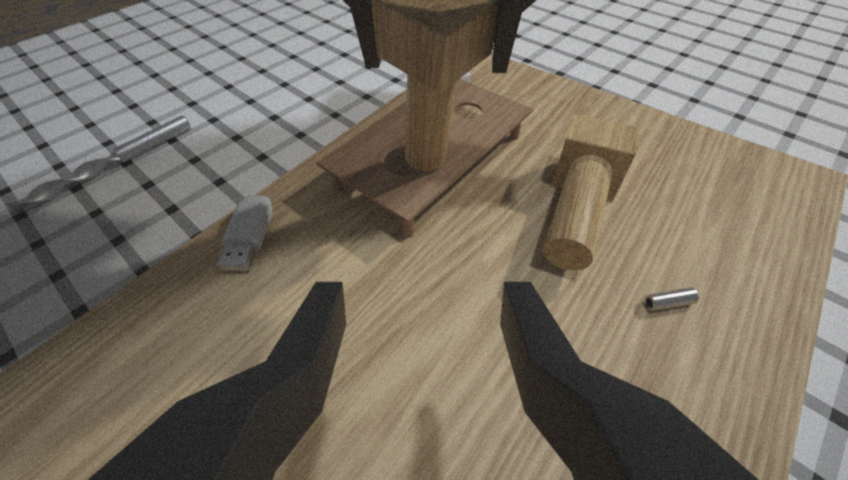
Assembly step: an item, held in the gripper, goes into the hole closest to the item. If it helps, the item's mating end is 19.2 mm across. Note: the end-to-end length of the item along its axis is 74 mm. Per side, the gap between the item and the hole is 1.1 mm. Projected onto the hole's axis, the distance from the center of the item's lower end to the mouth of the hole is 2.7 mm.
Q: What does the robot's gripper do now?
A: Tilt the item's upper end 3.7° left and 7.6° away from the camera, pivoting on its bottom. Move the item 9.5 mm left and 1.2 mm away from the camera. Then push it straight in.
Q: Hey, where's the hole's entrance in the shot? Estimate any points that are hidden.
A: (405, 159)
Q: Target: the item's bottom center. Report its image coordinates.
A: (425, 155)
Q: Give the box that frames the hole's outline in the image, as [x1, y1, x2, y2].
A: [383, 145, 427, 174]
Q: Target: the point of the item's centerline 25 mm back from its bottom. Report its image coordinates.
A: (428, 115)
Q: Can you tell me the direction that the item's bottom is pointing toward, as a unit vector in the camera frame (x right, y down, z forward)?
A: [-0.05, 0.53, 0.85]
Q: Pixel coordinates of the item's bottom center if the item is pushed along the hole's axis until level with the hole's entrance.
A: (425, 160)
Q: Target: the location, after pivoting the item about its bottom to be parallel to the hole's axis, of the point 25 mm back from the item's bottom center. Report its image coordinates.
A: (424, 110)
